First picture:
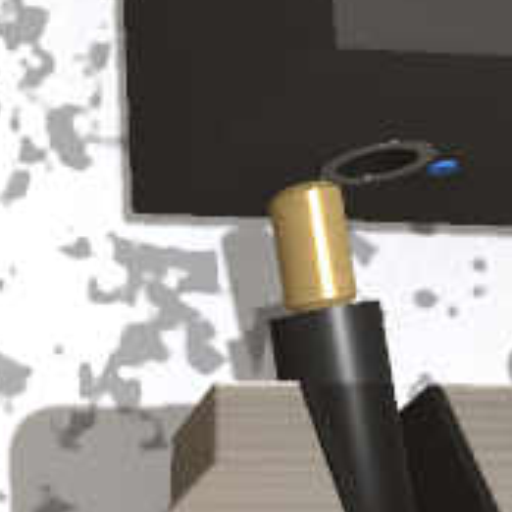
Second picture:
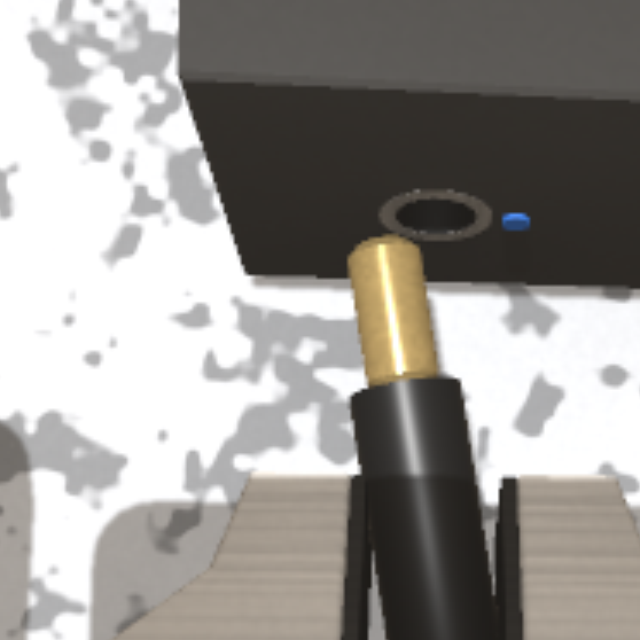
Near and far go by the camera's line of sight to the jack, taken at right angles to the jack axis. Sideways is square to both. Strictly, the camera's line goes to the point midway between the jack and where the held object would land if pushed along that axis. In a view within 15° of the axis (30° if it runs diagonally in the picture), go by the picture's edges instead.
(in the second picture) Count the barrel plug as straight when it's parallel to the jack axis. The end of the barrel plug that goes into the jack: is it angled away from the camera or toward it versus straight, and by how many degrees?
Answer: Toward the camera, 6.1°
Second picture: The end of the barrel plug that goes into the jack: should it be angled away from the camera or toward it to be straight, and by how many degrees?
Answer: Away from the camera, 6.1°
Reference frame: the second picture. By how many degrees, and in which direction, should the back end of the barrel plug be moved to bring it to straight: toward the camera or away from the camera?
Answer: 6.1°, toward the camera
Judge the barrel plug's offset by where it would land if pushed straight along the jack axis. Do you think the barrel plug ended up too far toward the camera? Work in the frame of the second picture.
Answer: No
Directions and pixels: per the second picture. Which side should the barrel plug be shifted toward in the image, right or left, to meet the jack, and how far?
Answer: Right, 3.9 mm
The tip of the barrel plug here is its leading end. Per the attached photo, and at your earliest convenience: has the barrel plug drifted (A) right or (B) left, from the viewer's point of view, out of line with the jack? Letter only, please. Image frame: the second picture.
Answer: B
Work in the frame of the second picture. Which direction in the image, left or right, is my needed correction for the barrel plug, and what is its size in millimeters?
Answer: Right, 3.9 mm
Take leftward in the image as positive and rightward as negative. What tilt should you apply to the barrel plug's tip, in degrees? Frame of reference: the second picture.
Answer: -9.6°
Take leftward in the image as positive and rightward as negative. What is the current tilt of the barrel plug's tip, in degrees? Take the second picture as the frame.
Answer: 9.6°
